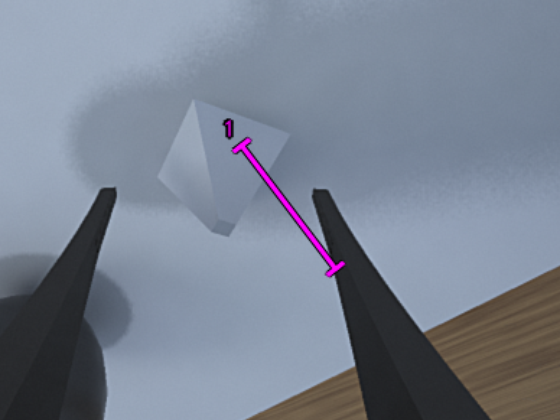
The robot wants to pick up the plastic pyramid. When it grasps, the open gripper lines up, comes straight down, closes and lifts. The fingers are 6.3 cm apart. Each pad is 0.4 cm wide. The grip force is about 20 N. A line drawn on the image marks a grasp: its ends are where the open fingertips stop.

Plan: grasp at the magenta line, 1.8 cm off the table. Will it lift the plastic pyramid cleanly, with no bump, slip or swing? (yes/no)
no
